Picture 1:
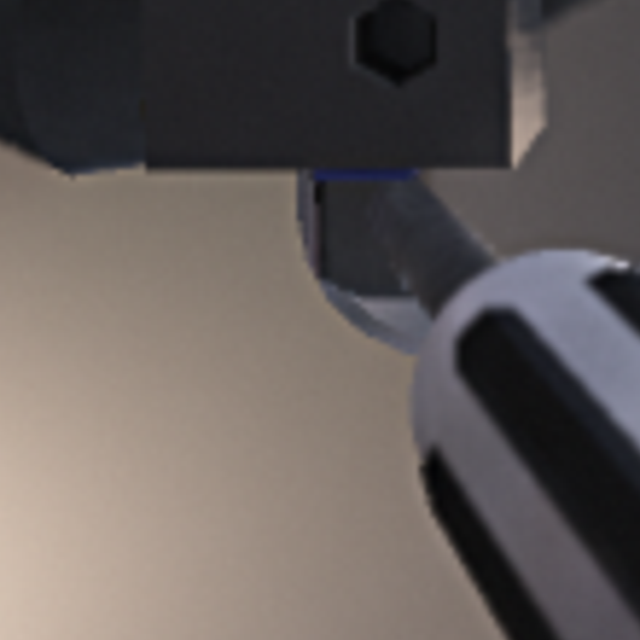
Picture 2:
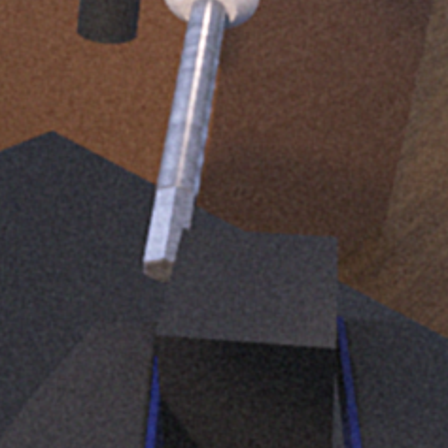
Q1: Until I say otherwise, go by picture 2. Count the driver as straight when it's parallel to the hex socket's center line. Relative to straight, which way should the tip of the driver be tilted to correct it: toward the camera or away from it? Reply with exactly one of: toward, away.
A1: toward

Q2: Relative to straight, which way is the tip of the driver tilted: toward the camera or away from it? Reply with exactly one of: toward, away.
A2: away

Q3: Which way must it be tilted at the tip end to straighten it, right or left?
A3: left

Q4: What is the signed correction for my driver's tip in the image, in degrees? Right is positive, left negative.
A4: -3.4°

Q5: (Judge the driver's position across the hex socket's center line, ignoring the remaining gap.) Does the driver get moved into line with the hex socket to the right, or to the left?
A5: right
